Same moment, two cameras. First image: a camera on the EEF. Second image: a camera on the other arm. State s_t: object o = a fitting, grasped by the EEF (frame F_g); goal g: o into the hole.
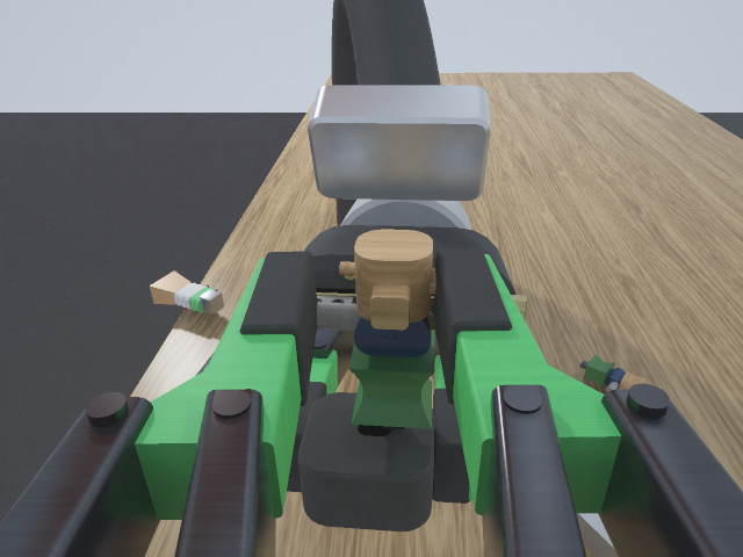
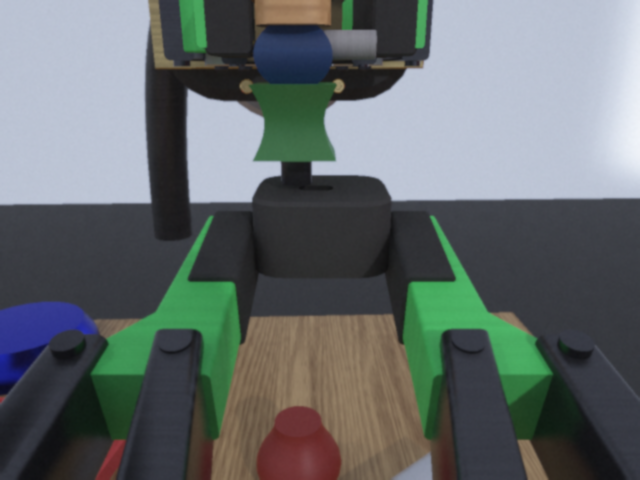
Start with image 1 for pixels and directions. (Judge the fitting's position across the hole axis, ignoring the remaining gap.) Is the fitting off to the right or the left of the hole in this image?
The right
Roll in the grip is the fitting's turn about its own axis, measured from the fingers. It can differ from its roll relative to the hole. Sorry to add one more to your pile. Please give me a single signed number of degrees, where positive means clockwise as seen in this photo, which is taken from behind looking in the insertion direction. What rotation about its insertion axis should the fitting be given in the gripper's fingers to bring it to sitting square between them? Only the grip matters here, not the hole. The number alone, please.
-6
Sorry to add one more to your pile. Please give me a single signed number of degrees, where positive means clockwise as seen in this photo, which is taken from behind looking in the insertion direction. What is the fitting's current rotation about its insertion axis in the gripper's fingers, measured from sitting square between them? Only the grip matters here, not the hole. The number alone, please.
6
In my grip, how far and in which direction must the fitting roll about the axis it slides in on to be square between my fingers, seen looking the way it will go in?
6° counterclockwise
